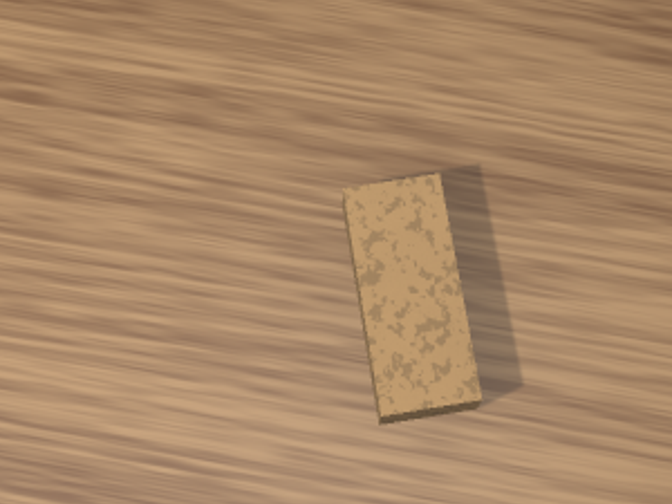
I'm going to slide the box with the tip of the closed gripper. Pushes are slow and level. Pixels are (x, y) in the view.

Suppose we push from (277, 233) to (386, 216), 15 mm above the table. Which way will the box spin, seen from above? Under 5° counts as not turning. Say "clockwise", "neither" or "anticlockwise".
clockwise
